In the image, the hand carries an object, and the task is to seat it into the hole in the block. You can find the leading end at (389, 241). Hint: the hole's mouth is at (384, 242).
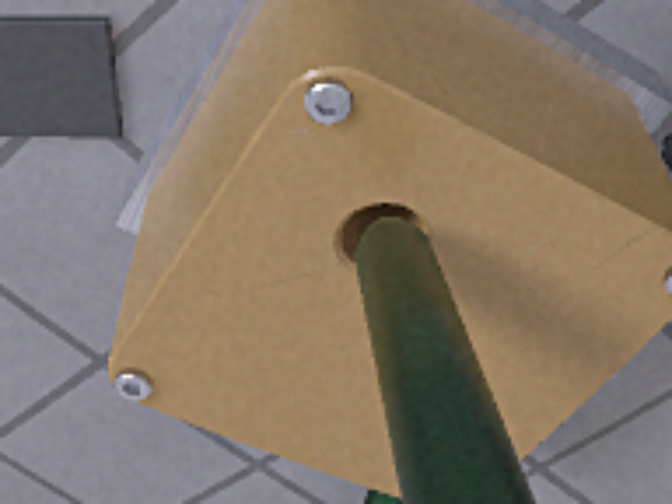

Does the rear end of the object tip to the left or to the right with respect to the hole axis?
right

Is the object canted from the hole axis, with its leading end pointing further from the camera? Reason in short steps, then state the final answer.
If it were straight, the object would be seen about 40° from end-on
It's seen about 21° from end-on
Its rear end leans 40 - 21 = 19° nearer to the camera, so its leading end points further from the camera
Final answer: yes

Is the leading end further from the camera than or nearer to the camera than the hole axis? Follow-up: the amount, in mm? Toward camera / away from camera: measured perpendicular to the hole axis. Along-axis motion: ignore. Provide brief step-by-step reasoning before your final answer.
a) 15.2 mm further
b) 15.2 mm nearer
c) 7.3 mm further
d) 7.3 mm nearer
Leading end at (389, 241), hole at (384, 242)
Gap along the axis ≈ 8.5 mm
Pushed straight in, it lands at (386, 202)
Its miss has a component of 39.6 px nearer to the camera
Scale that way ≈ 5.45 px/mm
Offset = 39.6 / 5.45 = 7.3 mm
Final answer: d
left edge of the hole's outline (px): (340, 245)
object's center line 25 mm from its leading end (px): (411, 317)
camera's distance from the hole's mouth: 14.7 cm
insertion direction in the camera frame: [0.00, -0.54, 0.84]
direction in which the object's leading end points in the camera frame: [-0.05, -0.22, 0.98]
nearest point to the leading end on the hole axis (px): (386, 281)
